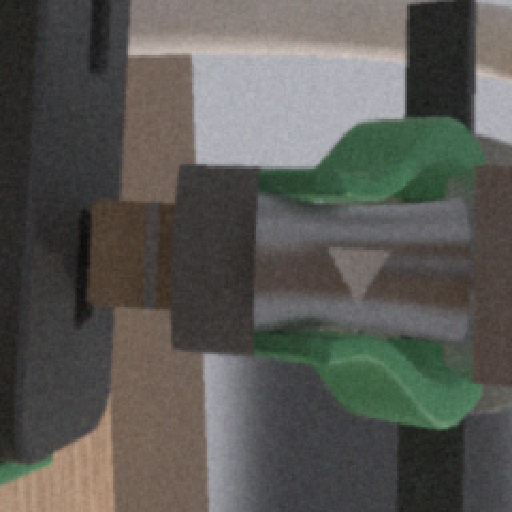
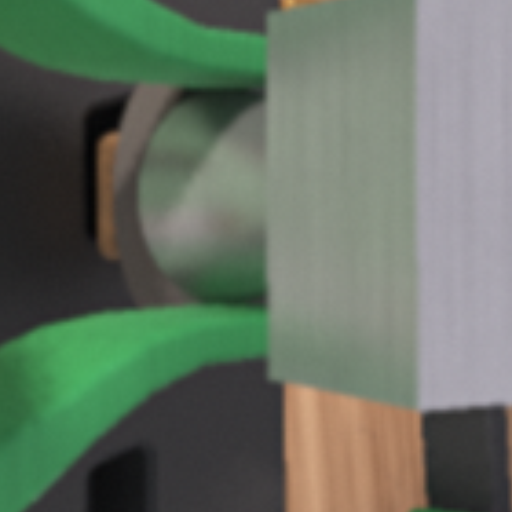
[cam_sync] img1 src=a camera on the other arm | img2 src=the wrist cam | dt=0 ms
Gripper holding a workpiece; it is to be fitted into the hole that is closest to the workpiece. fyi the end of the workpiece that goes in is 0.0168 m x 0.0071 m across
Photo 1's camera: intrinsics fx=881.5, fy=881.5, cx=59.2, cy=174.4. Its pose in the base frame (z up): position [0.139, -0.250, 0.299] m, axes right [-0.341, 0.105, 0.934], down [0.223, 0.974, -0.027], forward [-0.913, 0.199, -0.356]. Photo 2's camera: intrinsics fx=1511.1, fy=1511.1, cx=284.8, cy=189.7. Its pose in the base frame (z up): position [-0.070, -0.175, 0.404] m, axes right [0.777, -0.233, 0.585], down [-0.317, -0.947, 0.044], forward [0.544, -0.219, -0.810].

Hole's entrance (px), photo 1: (86, 268)
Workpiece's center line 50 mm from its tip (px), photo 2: (360, 195)
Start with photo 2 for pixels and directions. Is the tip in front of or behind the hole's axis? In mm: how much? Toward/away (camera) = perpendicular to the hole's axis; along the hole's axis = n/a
0.0 mm
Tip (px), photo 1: (94, 252)
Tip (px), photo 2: (125, 196)
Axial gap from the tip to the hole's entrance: 1.2 mm
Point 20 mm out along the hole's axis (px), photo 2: (214, 169)
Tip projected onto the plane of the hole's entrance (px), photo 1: (87, 251)
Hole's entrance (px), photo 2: (119, 173)
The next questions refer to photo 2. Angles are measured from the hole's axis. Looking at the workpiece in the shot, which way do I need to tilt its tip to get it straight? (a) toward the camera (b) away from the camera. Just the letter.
a
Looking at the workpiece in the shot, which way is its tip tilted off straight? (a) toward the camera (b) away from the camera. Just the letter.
b
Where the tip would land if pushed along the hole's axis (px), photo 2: (120, 196)
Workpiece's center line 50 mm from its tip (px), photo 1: (425, 270)
